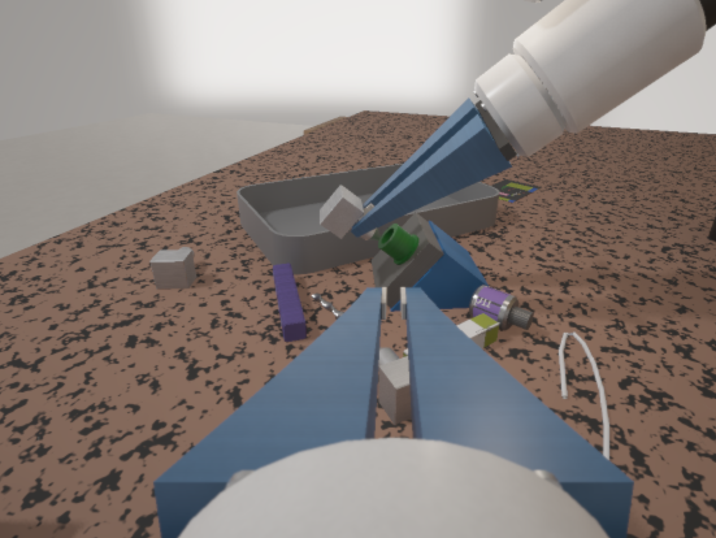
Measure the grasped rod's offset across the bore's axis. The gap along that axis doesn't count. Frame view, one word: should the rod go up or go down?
up
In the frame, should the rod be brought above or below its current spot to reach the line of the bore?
Above
